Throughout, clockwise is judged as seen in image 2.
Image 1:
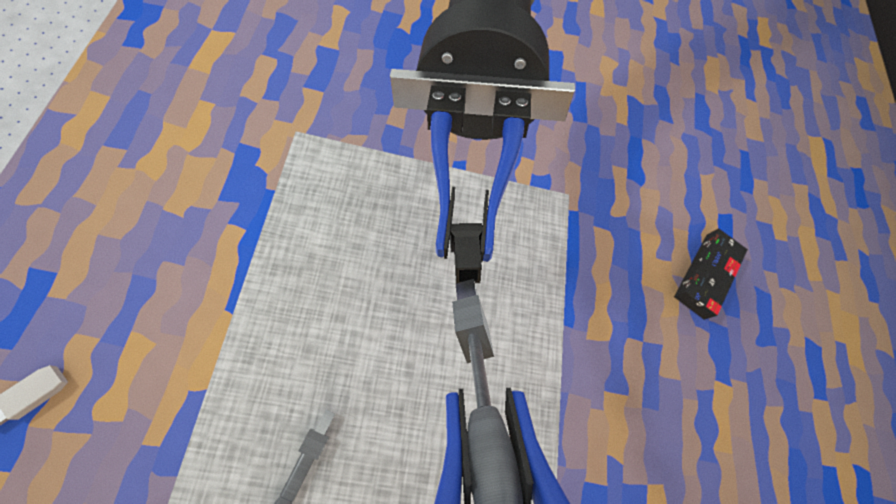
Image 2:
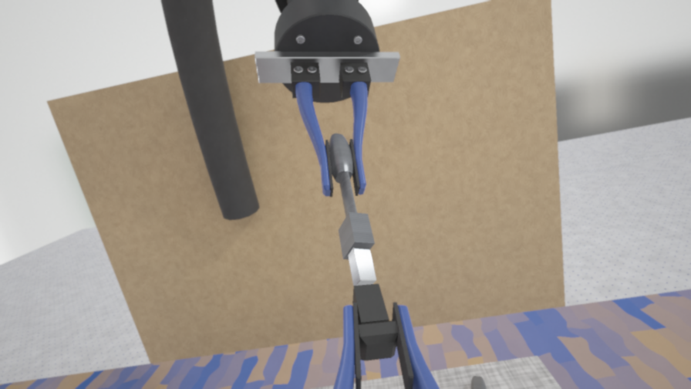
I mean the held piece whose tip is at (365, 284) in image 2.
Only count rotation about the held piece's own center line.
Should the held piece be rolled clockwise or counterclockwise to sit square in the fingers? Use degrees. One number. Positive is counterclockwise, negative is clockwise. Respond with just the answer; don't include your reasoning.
16
